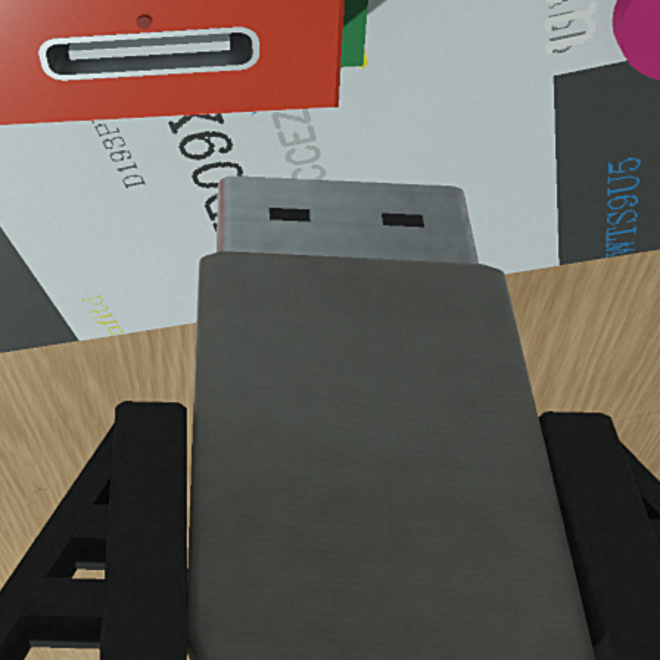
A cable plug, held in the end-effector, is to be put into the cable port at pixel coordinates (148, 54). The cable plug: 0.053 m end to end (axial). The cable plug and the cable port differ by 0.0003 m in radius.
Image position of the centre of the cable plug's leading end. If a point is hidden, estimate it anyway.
[338, 193]
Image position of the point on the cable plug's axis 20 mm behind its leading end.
[353, 350]
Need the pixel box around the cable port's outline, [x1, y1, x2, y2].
[46, 32, 253, 74]
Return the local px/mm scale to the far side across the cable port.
5.7
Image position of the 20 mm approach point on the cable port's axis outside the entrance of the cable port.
[142, 159]
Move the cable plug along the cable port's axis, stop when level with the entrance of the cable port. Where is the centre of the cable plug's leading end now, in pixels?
[317, 51]
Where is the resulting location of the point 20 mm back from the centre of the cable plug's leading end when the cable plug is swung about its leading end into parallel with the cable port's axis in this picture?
[361, 343]
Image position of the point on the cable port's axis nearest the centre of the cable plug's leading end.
[140, 194]
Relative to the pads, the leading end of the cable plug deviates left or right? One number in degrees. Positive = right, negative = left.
2
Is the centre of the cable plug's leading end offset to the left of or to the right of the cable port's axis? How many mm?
23 mm right
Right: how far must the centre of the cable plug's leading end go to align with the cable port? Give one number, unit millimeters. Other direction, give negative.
-23
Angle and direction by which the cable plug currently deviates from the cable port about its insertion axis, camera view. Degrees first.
6° clockwise
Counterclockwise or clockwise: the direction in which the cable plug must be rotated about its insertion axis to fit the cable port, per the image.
counterclockwise
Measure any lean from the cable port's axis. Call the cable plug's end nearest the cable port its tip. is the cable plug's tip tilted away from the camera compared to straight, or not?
no
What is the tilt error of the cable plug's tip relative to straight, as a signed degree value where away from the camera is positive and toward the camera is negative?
-3°
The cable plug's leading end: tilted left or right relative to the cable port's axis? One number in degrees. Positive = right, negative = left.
2
